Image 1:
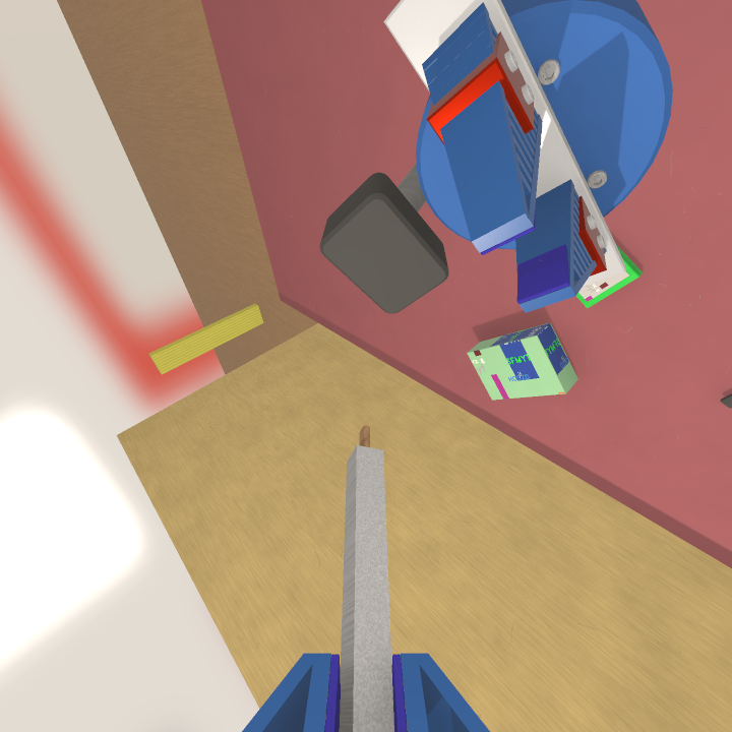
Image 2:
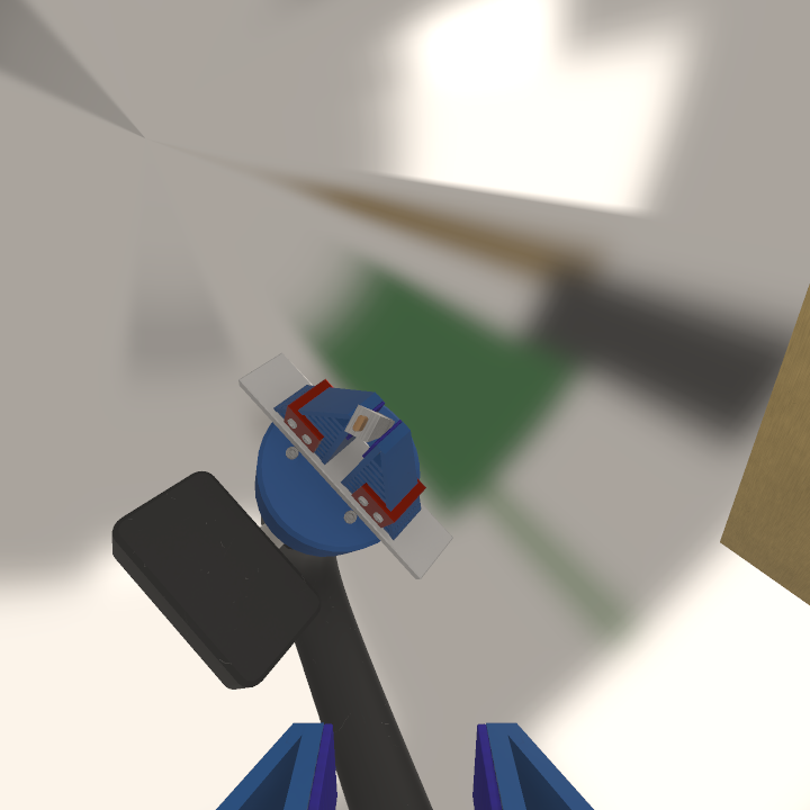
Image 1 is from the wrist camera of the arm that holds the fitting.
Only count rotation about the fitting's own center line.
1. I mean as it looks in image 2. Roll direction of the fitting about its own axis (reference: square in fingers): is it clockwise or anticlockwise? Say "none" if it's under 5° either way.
Anticlockwise

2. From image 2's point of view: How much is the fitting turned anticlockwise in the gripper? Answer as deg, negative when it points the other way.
19.2

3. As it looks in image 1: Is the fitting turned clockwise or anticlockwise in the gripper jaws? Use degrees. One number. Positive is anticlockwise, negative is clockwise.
-19.2

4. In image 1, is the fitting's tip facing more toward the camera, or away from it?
Away

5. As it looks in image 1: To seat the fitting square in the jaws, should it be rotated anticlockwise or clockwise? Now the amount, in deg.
19.2° anticlockwise
